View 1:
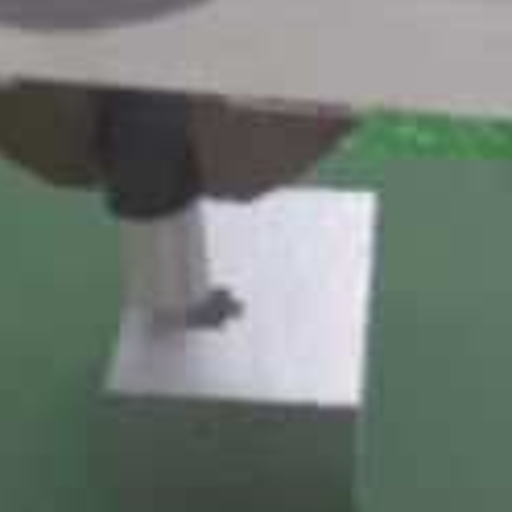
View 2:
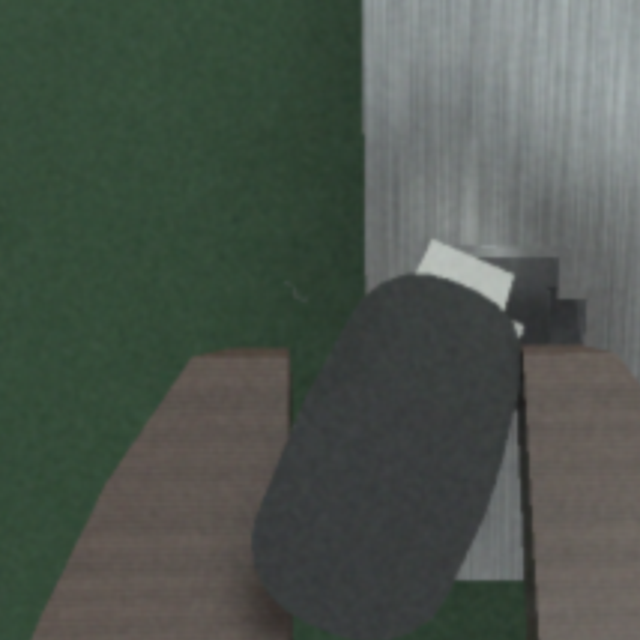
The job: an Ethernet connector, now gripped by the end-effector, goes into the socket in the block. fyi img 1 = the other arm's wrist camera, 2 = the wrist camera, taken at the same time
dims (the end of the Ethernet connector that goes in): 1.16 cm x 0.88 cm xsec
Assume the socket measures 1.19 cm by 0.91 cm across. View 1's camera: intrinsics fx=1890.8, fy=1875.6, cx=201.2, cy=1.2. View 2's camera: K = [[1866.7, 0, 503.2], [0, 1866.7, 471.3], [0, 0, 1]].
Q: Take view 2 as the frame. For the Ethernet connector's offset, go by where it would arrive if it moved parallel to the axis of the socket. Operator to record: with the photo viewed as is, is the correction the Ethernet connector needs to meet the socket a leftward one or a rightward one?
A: Rightward
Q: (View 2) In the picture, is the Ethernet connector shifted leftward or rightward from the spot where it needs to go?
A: It's shifted leftward.
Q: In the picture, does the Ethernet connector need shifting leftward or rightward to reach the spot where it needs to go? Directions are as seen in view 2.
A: It needs shifting rightward.
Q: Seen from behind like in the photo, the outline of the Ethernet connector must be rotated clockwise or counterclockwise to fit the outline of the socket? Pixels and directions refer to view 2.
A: counterclockwise
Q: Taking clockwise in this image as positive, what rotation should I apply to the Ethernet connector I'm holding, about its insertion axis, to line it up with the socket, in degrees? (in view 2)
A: -22°
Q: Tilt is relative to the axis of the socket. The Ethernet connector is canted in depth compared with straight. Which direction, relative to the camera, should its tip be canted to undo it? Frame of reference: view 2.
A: Toward the camera
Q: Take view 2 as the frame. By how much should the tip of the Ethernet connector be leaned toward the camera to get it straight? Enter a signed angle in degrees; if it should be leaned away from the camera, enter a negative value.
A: 7°
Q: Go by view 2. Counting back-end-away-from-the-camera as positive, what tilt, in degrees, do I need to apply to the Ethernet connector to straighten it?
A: 7 degrees
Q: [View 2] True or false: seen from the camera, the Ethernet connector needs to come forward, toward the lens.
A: False
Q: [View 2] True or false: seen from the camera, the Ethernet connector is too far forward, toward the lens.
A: True
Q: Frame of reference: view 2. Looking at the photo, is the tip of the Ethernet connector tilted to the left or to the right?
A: To the right.
